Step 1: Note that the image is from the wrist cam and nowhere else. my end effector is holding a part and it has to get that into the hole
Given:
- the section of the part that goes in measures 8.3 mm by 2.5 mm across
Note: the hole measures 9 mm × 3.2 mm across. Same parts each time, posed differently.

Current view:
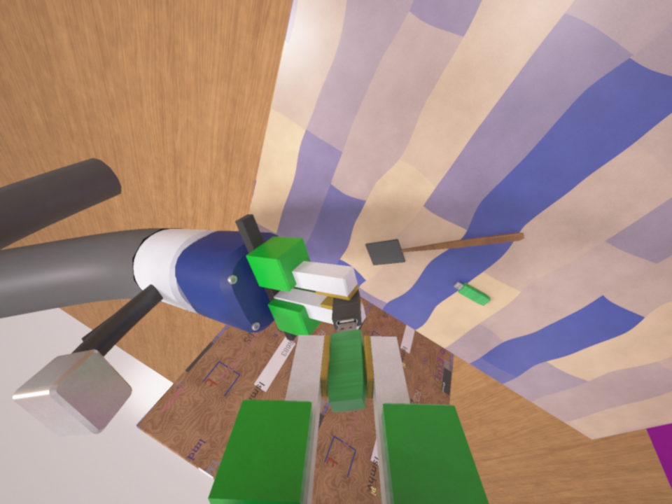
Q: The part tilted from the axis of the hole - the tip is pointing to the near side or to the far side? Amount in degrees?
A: 0 degrees
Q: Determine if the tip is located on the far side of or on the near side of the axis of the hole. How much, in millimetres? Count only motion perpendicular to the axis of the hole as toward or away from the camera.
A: Far side, 0.2 mm
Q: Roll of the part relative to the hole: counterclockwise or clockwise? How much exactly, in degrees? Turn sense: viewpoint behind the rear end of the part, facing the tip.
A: 0 degrees
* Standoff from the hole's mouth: 1.4 mm

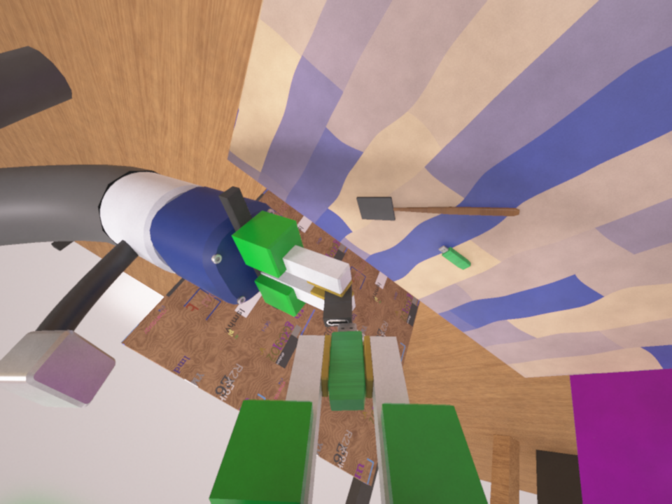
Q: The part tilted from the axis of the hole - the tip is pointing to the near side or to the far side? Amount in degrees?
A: Far side, 16 degrees
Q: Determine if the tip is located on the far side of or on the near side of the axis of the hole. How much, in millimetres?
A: Far side, 1.3 mm
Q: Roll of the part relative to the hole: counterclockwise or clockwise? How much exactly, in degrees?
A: Clockwise, 2 degrees
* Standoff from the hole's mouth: 0.5 mm

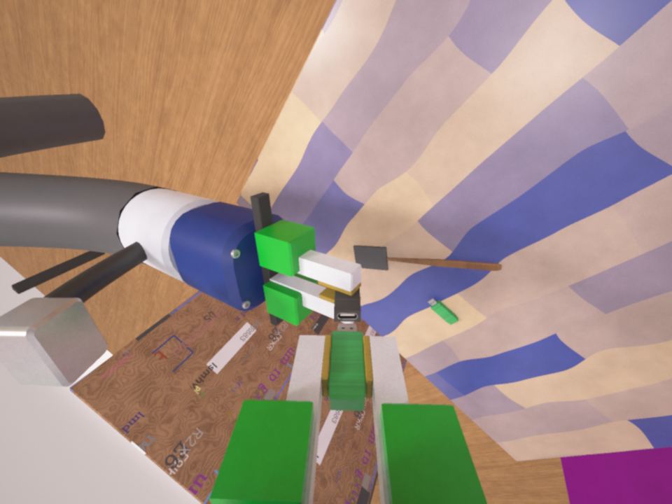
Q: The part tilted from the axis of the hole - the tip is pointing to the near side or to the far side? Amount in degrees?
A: 0 degrees
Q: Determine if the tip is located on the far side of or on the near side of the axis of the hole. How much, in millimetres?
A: 0.0 mm
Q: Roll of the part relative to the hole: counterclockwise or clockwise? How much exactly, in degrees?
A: 0 degrees
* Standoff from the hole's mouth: 5.9 mm
